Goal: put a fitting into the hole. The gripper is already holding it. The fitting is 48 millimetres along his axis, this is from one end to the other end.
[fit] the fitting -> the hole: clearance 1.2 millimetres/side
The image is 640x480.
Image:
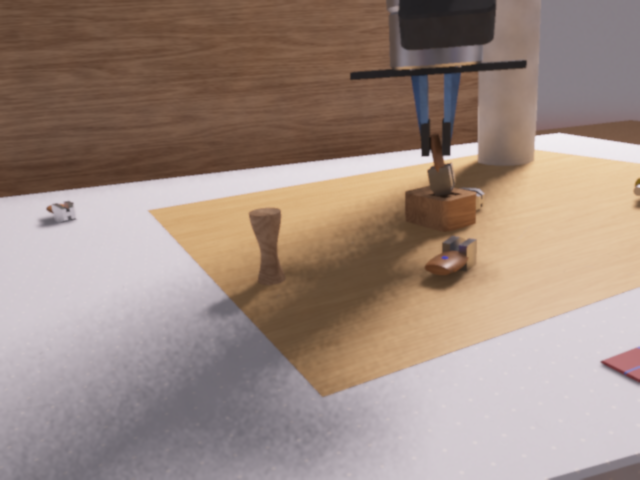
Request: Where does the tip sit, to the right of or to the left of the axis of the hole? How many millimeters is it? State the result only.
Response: 0 mm
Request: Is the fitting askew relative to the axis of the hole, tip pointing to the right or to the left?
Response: Right
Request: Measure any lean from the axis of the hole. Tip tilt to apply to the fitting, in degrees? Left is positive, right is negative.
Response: +10°
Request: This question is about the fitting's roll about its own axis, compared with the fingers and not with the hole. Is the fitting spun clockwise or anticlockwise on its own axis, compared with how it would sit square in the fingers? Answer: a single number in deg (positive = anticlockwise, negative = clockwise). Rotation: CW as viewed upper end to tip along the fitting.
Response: -11
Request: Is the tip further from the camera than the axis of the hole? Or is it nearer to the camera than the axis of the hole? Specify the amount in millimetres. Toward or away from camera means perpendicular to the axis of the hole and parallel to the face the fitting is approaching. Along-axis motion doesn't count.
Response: Can't tell exactly from this view: somewhere between 10 mm nearer and 5 mm further. A closer look or another angle would help.
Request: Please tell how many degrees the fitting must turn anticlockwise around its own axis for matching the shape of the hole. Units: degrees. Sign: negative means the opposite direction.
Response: -34
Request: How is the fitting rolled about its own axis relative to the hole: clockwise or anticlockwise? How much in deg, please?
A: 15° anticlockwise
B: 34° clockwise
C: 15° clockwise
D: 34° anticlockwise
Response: D
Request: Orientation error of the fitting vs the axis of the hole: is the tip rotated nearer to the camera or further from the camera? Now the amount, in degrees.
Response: Nearer, 1°
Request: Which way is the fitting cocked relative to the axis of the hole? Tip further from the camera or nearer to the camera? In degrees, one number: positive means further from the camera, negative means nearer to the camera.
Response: -1
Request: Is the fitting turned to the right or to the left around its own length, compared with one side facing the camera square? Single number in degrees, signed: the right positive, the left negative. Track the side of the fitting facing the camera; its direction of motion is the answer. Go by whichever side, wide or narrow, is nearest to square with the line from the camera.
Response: -13
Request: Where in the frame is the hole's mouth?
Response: (445, 194)
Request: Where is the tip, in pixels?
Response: (444, 193)
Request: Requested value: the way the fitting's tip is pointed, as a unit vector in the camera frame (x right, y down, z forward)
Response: [0.24, 0.94, 0.25]
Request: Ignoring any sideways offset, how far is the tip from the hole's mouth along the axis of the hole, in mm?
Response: 1 mm
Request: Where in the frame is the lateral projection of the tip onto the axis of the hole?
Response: (445, 192)
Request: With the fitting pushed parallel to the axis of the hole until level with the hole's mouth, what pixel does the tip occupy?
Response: (444, 194)
